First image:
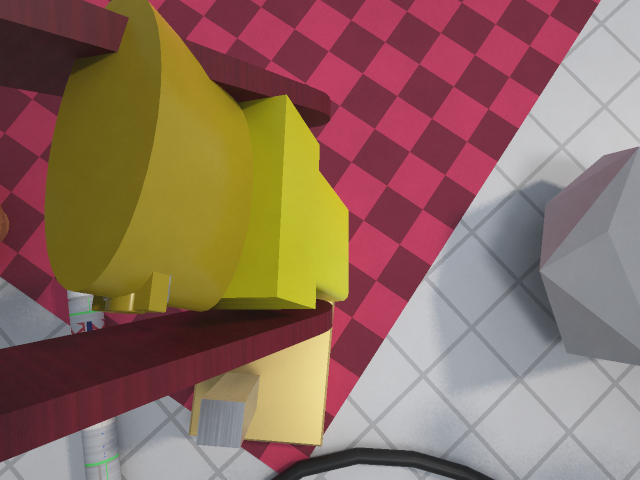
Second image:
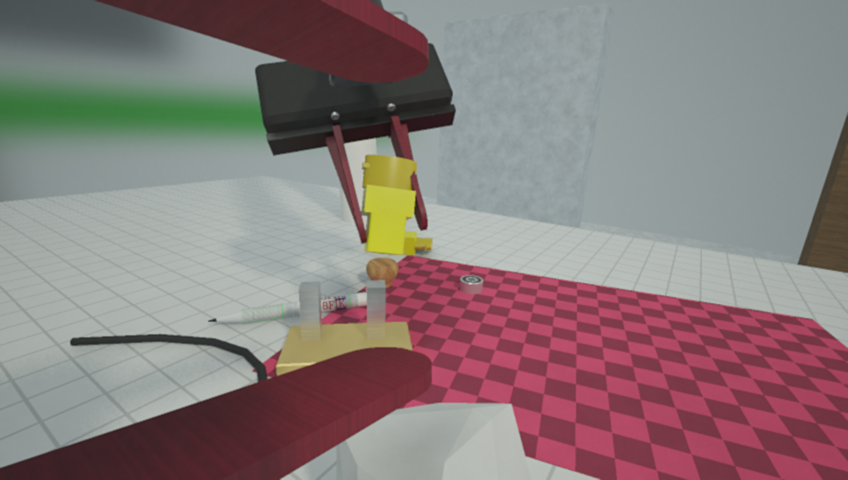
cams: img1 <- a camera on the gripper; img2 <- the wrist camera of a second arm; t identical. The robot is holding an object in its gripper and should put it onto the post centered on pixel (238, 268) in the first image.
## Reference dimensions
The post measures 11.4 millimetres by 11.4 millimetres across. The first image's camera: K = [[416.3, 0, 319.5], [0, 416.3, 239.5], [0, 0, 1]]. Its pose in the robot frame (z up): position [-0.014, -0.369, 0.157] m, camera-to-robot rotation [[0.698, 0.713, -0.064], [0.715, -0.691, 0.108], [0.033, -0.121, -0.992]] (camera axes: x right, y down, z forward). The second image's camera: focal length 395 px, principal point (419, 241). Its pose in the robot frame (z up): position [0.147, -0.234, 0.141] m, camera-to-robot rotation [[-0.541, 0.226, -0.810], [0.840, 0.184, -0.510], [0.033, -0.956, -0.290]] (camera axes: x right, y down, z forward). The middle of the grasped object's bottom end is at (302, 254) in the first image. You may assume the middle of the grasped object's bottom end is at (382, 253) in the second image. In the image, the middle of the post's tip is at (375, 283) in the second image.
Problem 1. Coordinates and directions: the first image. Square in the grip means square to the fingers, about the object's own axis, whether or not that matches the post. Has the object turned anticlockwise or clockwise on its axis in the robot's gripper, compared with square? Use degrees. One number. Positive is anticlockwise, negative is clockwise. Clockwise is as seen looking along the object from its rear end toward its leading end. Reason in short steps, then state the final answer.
Across its leading end, its midline runs from (301, 301) to (304, 209)
Square in the fingers, that would run from (298, 301) to (307, 209)
So it's rolled about 4° anticlockwise
Answer: 4

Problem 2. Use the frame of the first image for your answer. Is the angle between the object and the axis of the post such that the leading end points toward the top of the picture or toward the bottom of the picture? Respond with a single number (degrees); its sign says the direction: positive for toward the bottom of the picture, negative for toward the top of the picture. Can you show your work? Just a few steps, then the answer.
Leading end at (302, 254)
50 mm back along its center line: (134, 146)
If it were straight, that would be at (298, 207)
The difference has a component of 68.4 px toward the top of the picture
At about 10.18 px/mm, that's 68.4 / 10.18 = 6.7 mm
Its rear end leans asin(6.7 / 50) = 8° that way, so its leading end points toward the bottom of the picture
Answer: 8

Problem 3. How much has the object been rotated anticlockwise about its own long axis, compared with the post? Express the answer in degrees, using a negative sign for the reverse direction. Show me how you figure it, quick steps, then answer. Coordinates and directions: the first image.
Across its leading end, its midline runs from (301, 301) to (304, 209)
Matched to the post, that would run from (297, 301) to (308, 209)
So it's rolled about 5° anticlockwise
Answer: 5

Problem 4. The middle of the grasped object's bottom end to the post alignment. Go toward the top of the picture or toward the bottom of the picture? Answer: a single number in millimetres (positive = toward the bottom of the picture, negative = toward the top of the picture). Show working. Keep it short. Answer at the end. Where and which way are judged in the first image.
Leading end at (302, 254), post at (238, 268)
Gap along the axis ≈ 25.8 mm
Pushed straight on, it lands at (303, 262)
Its miss has a component of 6.3 px toward the top of the picture
Scale that way ≈ 3.69 px/mm
Offset = 6.3 / 3.69 = 1.7 mm
Answer: 1.7

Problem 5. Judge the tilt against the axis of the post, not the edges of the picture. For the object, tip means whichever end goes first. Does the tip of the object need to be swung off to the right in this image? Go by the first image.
No.

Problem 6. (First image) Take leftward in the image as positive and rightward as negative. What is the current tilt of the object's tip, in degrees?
-19°

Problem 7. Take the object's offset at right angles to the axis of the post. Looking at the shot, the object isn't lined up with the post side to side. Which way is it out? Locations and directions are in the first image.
Right

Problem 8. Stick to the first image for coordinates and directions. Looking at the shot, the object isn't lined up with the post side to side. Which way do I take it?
Left

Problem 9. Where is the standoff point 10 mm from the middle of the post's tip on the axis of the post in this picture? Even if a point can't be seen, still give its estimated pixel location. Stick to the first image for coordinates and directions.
(231, 266)

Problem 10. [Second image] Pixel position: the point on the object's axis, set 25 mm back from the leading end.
(386, 209)

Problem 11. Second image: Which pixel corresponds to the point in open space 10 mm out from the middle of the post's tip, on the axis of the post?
(375, 268)

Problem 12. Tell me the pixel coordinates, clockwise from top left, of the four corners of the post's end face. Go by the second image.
(366, 280), (384, 280), (385, 287), (366, 287)

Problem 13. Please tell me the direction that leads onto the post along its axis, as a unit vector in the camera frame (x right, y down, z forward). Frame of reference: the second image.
[-0.03, 0.96, 0.29]

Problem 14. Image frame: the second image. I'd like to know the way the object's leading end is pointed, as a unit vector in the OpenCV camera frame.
[-0.09, 0.99, -0.07]

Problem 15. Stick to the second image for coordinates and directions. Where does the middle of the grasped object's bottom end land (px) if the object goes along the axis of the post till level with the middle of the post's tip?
(382, 295)

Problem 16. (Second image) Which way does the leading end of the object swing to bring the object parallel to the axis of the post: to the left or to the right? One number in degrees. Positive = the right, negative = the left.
5

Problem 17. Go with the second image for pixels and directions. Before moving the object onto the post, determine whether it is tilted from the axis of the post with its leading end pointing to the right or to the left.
left

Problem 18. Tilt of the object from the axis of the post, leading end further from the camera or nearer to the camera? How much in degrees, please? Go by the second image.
20° nearer
